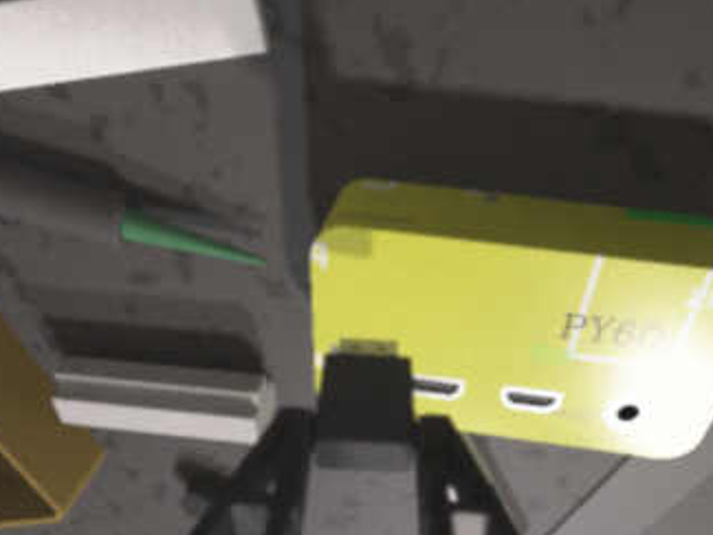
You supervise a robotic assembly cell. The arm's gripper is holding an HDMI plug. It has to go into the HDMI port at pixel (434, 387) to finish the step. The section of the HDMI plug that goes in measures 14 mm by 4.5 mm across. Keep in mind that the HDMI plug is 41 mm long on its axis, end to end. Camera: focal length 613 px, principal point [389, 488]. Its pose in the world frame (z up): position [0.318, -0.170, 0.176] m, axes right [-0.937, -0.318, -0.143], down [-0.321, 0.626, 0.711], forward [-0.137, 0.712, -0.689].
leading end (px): [368, 346]
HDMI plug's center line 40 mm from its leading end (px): [364, 453]
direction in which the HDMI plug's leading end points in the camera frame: [0.00, -0.68, 0.73]
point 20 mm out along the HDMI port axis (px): [427, 432]
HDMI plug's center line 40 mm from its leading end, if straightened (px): [334, 460]
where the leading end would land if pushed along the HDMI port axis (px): [380, 305]
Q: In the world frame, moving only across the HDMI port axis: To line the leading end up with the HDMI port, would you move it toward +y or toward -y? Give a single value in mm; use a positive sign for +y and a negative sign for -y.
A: 18
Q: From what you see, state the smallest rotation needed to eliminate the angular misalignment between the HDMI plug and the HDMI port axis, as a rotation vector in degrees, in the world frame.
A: [-5, 7, 0]
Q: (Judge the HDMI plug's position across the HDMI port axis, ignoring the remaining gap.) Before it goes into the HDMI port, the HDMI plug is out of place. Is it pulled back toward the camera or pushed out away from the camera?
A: Pulled back
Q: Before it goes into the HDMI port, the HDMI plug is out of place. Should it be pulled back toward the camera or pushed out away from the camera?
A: Pushed out
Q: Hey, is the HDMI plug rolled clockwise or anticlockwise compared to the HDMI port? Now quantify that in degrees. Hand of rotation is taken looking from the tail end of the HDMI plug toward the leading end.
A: 0 degrees
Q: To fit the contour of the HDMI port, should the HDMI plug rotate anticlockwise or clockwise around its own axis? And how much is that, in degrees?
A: 0 degrees
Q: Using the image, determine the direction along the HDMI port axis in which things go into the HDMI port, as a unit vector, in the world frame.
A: [0.00, 0.00, -1.00]
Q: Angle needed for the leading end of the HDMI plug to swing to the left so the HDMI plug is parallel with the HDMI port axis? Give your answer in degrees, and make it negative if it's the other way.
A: -8
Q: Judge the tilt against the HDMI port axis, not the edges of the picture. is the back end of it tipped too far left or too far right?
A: right
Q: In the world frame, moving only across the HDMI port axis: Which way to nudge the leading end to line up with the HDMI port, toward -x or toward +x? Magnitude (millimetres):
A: -x, 22 mm
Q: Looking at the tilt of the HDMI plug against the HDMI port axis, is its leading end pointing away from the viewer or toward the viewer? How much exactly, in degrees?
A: away, 4 degrees
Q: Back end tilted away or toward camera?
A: toward
